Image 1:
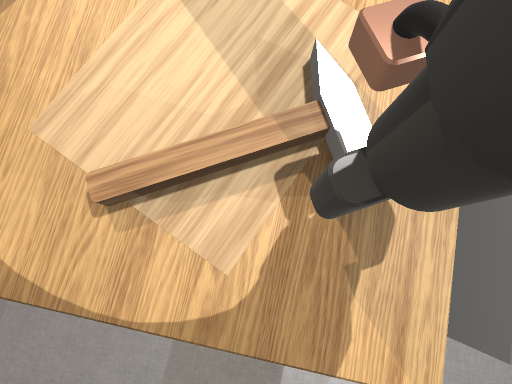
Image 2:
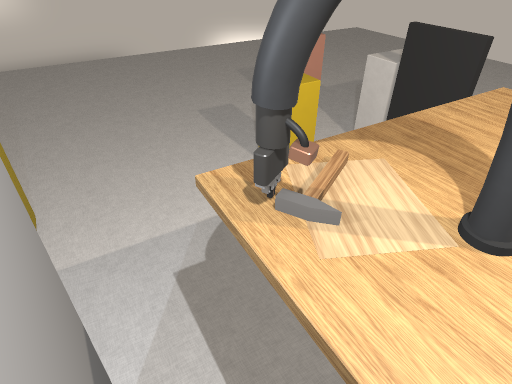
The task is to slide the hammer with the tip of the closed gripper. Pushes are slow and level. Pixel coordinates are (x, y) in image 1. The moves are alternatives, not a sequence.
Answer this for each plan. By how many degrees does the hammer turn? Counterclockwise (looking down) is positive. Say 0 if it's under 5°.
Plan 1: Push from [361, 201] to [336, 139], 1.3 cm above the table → 0
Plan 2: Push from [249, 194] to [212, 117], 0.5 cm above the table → -33
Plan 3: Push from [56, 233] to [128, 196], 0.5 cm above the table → 0
